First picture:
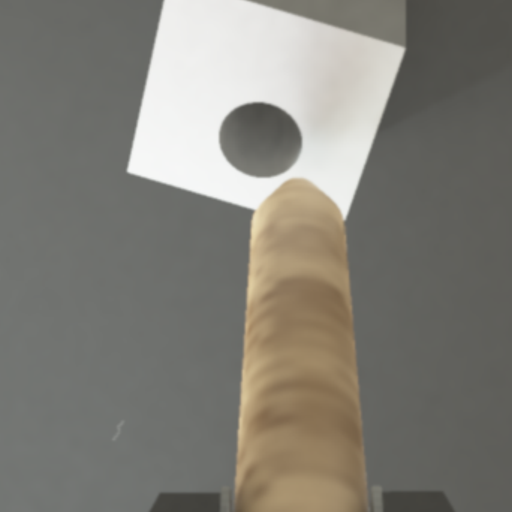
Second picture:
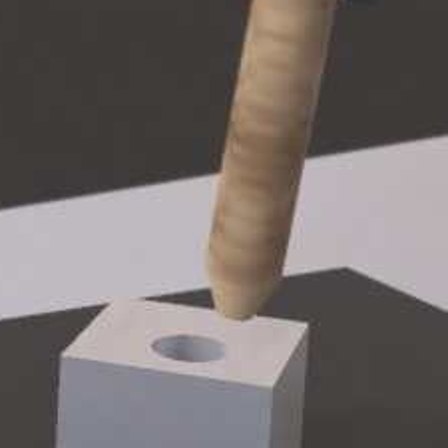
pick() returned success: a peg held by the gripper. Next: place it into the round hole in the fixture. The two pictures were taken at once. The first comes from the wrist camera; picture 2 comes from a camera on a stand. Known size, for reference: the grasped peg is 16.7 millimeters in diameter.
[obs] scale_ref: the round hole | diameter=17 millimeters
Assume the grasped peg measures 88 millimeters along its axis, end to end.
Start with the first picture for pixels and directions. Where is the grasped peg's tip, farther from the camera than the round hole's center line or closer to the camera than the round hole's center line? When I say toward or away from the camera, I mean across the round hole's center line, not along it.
Farther

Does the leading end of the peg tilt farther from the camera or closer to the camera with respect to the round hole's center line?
Closer

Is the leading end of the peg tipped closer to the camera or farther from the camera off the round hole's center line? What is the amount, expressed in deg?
Closer, 2.7°

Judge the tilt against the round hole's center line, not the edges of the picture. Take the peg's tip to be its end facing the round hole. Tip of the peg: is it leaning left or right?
Left.

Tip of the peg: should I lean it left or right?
Right.
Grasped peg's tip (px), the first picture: (297, 194)
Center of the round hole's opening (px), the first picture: (260, 140)
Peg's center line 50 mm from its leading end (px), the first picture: (300, 390)
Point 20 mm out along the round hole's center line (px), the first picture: (244, 189)
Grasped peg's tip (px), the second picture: (234, 313)
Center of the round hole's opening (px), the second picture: (190, 348)
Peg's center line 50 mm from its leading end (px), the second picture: (277, 88)
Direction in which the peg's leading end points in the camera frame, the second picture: [-0.17, 0.97, 0.18]
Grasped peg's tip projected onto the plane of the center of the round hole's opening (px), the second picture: (232, 360)
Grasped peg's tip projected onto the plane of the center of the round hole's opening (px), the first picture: (303, 169)
